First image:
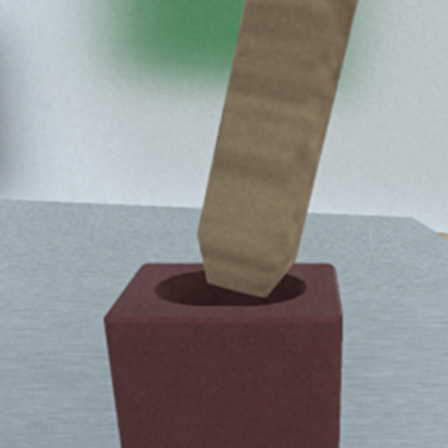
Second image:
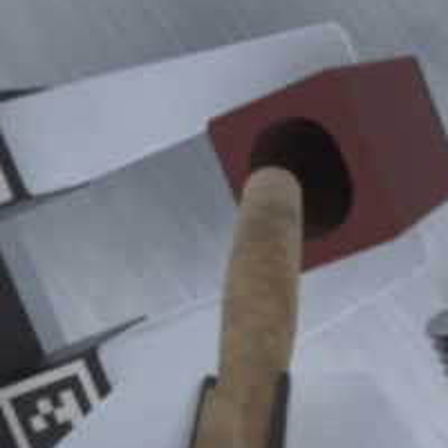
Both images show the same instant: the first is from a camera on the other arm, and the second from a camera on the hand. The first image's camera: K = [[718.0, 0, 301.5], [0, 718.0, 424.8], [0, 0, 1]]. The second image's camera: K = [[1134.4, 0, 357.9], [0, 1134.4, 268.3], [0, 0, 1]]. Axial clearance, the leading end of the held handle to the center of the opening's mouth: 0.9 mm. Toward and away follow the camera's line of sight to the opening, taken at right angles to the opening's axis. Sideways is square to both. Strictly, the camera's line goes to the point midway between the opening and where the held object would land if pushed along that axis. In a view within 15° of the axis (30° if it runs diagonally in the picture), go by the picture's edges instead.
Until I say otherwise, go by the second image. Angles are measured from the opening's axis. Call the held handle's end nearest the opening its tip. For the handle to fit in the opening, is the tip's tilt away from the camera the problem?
Yes
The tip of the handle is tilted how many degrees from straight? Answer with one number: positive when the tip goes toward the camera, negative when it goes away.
-14°
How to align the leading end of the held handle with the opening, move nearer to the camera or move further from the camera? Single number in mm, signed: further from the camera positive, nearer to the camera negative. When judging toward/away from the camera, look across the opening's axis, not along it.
-4
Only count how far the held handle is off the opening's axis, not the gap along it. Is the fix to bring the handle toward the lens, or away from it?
Toward the lens, 4 mm.
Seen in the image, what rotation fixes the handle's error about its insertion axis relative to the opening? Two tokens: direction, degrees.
anticlockwise 22
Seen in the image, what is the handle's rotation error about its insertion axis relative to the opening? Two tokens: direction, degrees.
clockwise 22
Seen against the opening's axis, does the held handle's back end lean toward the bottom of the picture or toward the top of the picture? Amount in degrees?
14 deg down
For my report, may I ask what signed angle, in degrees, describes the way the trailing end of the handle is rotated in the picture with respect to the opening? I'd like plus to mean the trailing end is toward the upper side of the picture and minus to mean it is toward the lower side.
-14°
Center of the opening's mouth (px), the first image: [230, 286]
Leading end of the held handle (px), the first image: [236, 289]
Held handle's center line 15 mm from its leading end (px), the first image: [273, 127]
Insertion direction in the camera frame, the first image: [0.00, 0.88, 0.47]
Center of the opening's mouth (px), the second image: [300, 178]
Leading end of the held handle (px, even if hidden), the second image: [274, 197]
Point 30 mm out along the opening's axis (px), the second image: [196, 222]
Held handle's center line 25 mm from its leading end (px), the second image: [265, 269]
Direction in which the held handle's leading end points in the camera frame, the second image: [-0.03, -0.35, 0.94]
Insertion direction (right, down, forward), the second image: [0.29, -0.22, 0.93]
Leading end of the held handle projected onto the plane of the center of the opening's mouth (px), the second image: [277, 196]
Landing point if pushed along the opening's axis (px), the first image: [237, 298]
